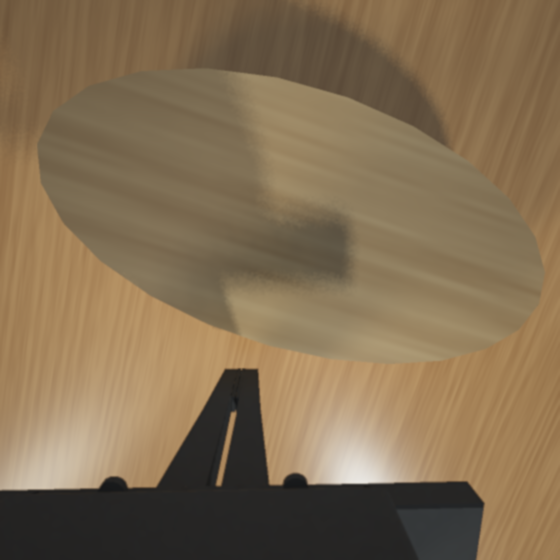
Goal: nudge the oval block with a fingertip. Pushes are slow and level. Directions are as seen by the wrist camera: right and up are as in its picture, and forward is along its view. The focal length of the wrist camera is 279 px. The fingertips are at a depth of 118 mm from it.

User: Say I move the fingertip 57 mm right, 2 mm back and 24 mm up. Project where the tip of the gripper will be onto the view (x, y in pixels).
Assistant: (378, 318)

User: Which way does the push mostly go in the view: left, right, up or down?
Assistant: right

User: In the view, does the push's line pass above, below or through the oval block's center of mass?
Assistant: Below it

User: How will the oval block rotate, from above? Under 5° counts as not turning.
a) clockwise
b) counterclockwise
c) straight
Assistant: b
